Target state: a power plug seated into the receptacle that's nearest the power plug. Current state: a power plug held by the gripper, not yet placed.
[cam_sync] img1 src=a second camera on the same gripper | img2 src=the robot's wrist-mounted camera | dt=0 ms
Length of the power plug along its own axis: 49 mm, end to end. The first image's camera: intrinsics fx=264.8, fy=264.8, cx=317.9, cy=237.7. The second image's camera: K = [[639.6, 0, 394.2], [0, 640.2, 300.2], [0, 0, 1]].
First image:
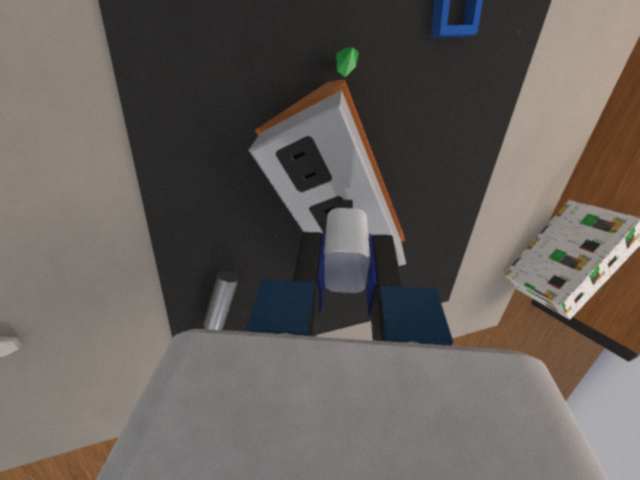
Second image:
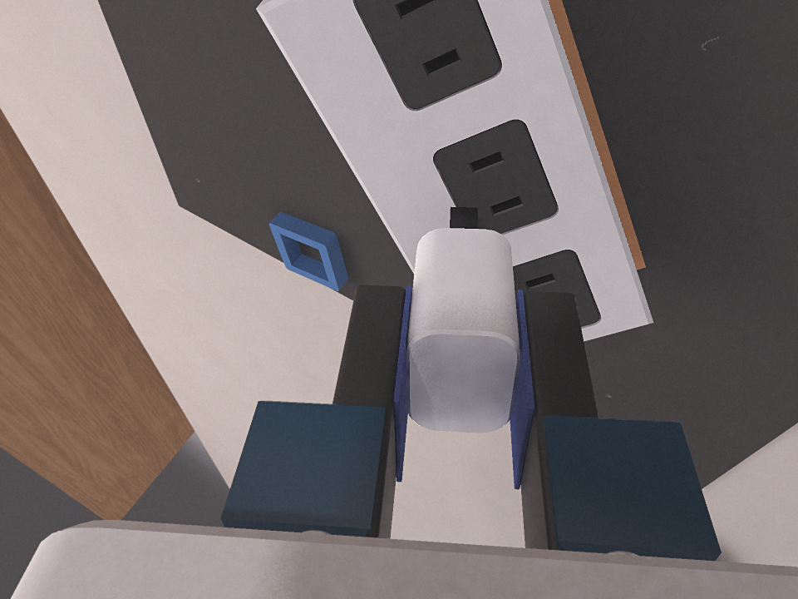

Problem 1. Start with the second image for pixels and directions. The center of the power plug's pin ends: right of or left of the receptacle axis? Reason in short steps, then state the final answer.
Leading end at (462, 231), receptacle at (496, 185)
Gap along the axis ≈ 4.7 mm
Pushed straight in, it lands at (462, 220)
Its miss has a component of 35.1 px left
Scale that way ≈ 4.21 px/mm
Offset = 35.1 / 4.21 = 8.3 mm
Final answer: left
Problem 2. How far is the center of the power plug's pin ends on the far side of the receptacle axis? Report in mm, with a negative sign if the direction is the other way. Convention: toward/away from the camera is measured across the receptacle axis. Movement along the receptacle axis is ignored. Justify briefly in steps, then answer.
The second image: leading end at (462, 231), receptacle at (496, 185)
The first image: leading end at (346, 209), receptacle at (333, 218)
Let g be the gap along the axis, d the offset away from the second image's camera, and s the offset to the right in the second image
s ≈ -8.3 mm
In the second image it looks 10.2 mm out along the axis: 0.51 g + 0.86 d + 0.05 s = 10.2
In the first image it looks -5.6 mm out along the axis: 0.6 g - 0.8 d + 0.1 s = -5.6
Solving: g = 4.8 mm, d = 9.5 mm
Final answer: +9.5
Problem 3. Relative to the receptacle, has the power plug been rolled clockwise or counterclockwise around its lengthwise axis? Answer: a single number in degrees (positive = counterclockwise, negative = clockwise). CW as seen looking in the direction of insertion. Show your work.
Across its leading end, its midline runs from (449, 231) to (475, 232)
Matched to the receptacle, that would run from (450, 235) to (474, 227)
So it's rolled about 25° clockwise
Final answer: -25
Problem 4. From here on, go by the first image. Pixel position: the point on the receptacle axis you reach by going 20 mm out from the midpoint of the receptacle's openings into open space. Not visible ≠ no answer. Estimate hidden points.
(332, 239)
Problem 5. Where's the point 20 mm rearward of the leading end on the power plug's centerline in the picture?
(346, 231)
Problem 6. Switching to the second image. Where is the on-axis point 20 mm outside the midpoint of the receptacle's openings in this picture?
(500, 234)
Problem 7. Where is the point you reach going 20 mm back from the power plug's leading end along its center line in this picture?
(462, 284)
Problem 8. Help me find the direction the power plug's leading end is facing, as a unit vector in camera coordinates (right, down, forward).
[0.09, -0.65, 0.75]
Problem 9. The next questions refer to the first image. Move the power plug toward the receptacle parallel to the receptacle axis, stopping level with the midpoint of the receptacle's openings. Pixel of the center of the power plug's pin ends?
(346, 205)
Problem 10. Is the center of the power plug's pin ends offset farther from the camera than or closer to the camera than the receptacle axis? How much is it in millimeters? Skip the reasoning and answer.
10.2 mm closer
